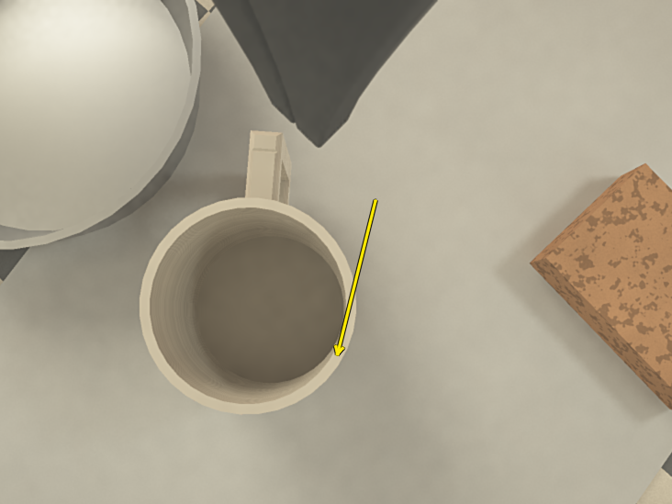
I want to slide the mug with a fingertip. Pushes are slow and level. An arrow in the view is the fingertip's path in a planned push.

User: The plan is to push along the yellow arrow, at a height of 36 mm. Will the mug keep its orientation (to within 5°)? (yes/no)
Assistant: no
